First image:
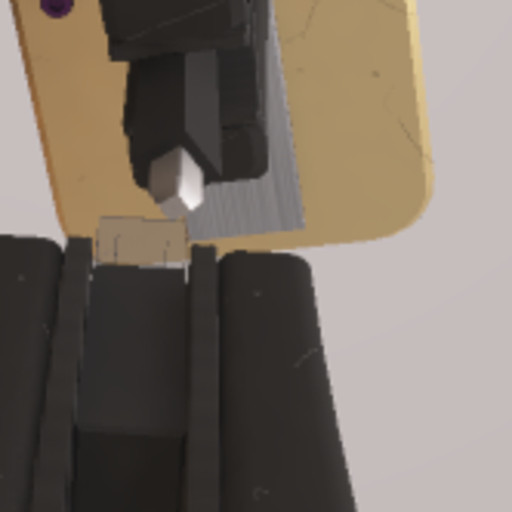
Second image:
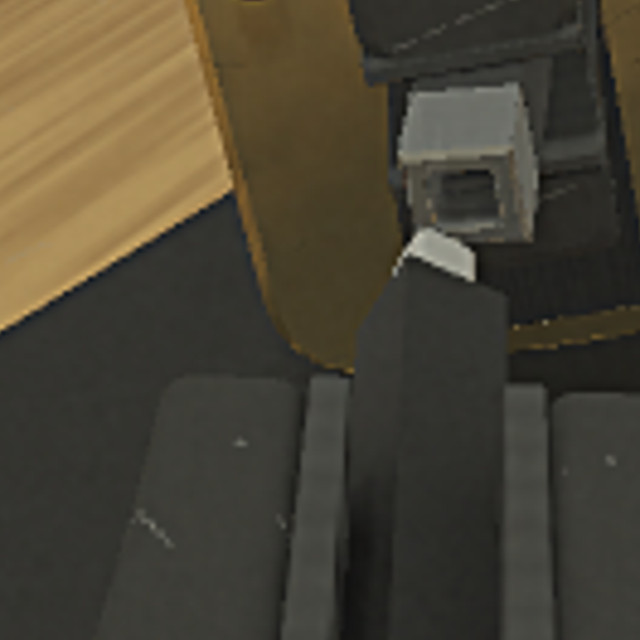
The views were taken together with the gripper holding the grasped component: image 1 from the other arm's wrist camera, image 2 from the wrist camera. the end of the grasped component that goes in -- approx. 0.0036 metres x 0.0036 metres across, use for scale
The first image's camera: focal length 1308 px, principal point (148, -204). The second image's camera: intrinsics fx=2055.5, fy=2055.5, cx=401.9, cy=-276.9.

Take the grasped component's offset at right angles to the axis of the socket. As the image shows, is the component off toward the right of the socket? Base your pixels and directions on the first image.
Yes
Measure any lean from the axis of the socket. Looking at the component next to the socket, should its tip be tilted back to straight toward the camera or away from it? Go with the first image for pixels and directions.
Its tip should be tilted back toward the camera.
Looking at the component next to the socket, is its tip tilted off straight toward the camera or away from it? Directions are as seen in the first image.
Its tip is tilted off away from the camera.
